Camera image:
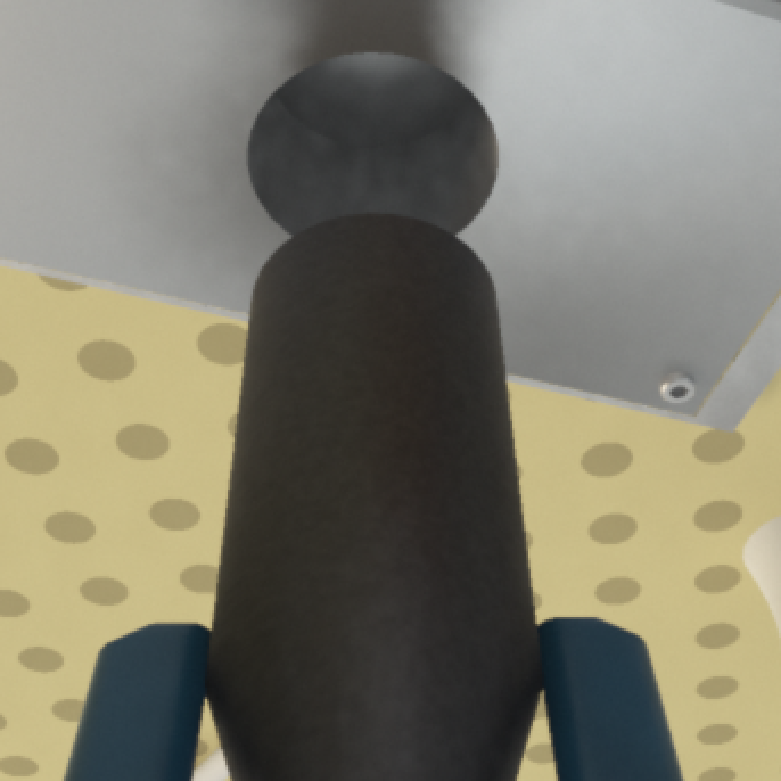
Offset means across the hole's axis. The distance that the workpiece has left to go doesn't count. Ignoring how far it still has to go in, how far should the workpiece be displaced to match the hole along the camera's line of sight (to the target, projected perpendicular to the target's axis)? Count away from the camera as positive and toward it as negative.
-4 mm
